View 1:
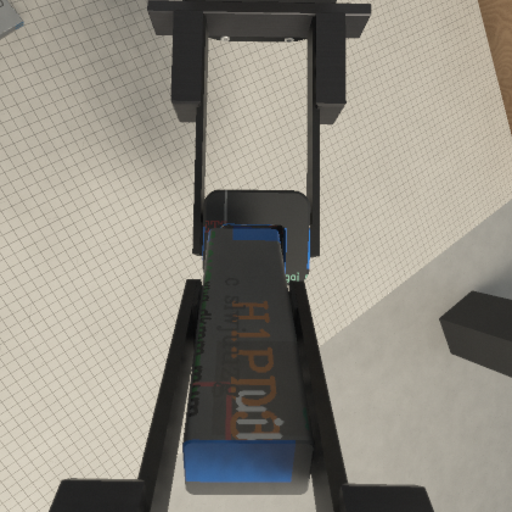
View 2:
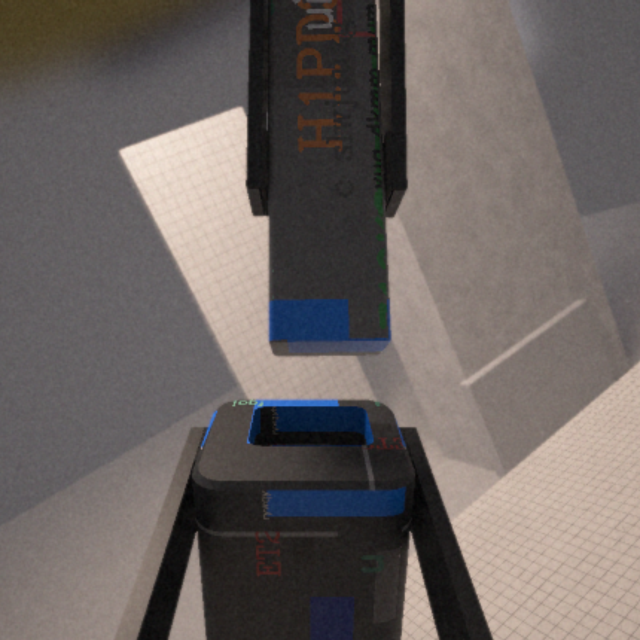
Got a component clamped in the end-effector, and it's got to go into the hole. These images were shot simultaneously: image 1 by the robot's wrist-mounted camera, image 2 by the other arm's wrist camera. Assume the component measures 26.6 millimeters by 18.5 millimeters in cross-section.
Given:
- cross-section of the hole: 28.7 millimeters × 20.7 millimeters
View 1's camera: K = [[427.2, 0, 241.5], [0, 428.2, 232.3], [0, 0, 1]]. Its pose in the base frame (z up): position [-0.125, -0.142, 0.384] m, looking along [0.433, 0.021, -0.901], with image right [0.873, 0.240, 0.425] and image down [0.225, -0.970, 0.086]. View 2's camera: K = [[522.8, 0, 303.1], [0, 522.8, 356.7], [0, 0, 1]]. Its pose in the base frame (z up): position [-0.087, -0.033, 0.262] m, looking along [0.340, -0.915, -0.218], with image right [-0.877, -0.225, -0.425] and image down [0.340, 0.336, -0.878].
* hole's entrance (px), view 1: (252, 248)
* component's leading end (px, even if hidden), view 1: (243, 248)
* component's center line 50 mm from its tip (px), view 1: (245, 339)
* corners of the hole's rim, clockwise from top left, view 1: (219, 223), (286, 224), (285, 272), (218, 271)
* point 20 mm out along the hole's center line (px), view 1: (253, 248)
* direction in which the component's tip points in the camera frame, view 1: [-0.01, -0.49, 0.87]
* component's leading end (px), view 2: (328, 349)
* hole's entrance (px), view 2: (310, 424)
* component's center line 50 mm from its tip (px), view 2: (324, 150)
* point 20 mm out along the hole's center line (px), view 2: (311, 346)
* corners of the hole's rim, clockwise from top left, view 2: (255, 406), (365, 406), (375, 446), (247, 446)
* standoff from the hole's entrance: 19 mm
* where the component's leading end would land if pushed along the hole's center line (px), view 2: (327, 424)
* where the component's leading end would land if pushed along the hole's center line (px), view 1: (243, 248)
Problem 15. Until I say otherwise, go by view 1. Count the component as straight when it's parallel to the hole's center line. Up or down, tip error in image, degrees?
Up 30.2°
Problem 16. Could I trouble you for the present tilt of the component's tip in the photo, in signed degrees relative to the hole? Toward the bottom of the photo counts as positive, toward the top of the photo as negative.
-30.2°
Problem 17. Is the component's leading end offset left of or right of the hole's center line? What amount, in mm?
left, 4 mm
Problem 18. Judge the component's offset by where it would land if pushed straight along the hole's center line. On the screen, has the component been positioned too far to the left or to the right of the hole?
It has been positioned too far to the left.
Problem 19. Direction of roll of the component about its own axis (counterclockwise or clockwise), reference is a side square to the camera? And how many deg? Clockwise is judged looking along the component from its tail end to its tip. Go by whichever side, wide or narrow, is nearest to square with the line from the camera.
clockwise, 2.2°
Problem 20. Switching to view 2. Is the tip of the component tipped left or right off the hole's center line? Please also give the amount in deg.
right, 1.8°
